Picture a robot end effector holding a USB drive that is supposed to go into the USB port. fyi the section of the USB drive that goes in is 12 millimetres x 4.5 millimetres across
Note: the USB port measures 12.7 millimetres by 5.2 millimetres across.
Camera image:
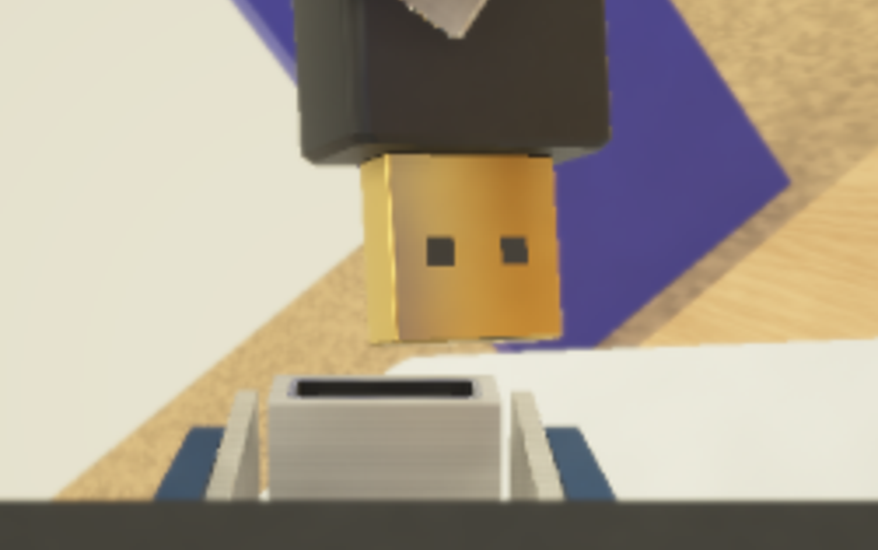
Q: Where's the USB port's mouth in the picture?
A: (384, 388)

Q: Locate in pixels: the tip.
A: (466, 342)

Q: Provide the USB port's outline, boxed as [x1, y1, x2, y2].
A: [294, 380, 475, 397]

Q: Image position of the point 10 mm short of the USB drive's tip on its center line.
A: (458, 188)

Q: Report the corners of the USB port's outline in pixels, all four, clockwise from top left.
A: (298, 380), (471, 380), (475, 397), (294, 397)

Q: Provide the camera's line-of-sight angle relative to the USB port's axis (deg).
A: 76

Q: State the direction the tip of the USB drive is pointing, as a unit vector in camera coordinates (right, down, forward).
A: [0.05, 1.00, 0.00]

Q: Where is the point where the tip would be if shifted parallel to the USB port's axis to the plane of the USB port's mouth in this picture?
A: (464, 426)

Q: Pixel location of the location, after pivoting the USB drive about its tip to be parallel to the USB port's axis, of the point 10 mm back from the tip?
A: (467, 187)

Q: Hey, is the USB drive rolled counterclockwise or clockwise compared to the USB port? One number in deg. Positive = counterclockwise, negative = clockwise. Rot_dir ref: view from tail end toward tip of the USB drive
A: 25

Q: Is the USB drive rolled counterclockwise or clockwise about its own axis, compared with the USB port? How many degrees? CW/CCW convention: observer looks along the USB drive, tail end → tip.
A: 25° counterclockwise

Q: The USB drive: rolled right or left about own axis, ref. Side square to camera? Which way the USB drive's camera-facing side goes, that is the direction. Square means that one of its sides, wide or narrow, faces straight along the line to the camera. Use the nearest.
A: Right

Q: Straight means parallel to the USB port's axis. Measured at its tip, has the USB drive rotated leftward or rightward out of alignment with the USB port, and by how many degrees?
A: Rightward, 3°

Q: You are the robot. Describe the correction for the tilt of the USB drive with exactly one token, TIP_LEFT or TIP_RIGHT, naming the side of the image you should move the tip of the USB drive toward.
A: TIP_LEFT

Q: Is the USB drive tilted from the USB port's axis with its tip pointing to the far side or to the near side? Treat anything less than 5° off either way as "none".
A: Near side

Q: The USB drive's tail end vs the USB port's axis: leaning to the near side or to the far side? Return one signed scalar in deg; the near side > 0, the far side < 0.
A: -14

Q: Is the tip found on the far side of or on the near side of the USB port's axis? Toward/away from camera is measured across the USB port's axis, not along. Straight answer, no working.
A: Near side

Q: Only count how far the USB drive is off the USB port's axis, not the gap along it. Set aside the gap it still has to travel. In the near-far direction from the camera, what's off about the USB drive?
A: It's too near the camera.
